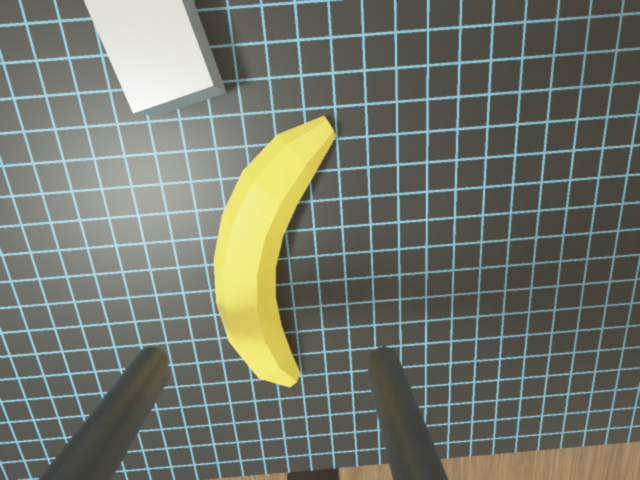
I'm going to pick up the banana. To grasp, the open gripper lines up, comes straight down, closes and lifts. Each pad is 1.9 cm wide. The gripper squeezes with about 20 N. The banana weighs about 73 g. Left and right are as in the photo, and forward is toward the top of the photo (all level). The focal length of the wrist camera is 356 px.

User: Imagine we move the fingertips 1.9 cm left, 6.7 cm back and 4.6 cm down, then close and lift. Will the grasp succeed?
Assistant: No.

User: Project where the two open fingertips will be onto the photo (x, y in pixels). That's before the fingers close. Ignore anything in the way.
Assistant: (179, 416) and (319, 415)

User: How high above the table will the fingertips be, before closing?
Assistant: 1.2 cm

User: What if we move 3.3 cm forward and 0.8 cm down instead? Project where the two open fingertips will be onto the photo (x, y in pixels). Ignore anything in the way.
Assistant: (167, 284) and (367, 285)
